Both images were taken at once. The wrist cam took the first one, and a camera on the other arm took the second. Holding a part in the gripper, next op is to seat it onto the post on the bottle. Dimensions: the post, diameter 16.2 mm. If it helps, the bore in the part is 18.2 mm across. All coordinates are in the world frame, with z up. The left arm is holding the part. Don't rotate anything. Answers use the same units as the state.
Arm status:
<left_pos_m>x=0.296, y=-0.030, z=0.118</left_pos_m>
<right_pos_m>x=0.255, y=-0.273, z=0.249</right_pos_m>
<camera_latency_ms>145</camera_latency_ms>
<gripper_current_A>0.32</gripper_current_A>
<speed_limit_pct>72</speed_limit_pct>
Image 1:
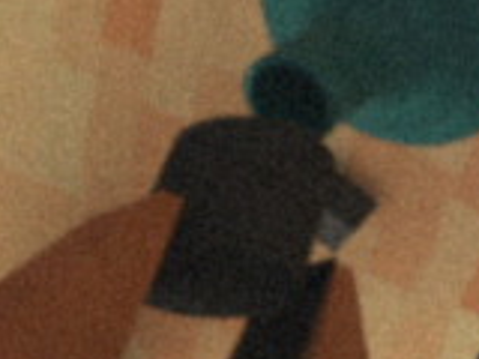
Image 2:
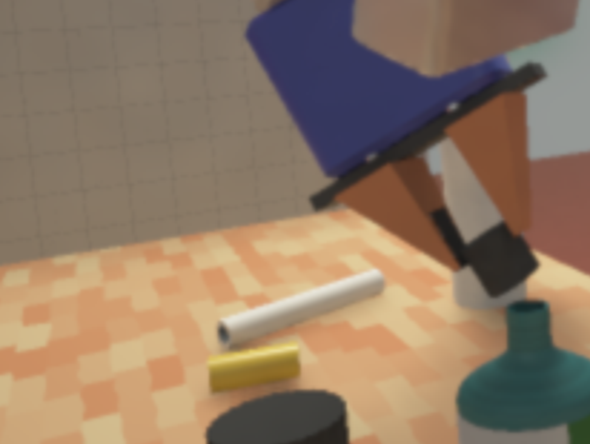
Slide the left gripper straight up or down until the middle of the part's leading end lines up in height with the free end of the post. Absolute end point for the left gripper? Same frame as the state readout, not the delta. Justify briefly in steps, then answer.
Now at x=0.296, y=-0.030, z=0.118
Move by x=0.000, y=0.000, z=-0.009
x: 0.296 + 0.000 = 0.296
y: -0.030 + 0.000 = -0.030
z: 0.118 - 0.009 = 0.109
Final answer: x=0.296, y=-0.030, z=0.109
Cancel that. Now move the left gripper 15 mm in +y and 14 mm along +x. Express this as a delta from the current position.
x=0.014, y=0.015, z=0.000
